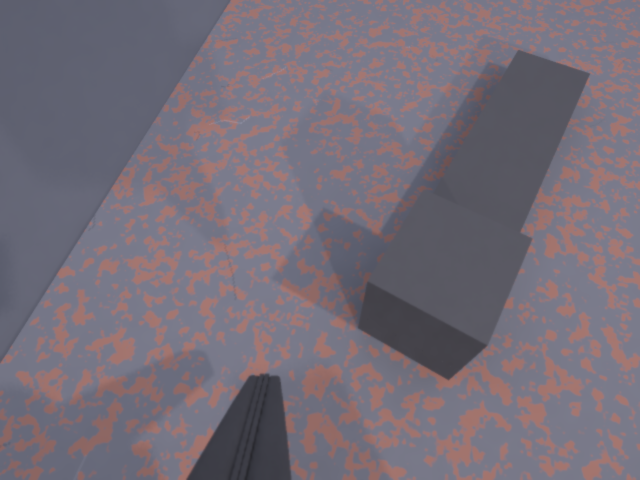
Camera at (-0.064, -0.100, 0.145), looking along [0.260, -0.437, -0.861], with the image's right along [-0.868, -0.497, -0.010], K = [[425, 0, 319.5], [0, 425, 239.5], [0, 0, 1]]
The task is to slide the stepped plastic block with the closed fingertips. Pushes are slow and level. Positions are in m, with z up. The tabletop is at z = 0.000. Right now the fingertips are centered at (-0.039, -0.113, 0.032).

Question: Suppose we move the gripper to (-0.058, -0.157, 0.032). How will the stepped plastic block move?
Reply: It slides along with almost no turn.

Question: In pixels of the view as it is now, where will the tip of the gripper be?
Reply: (405, 282)
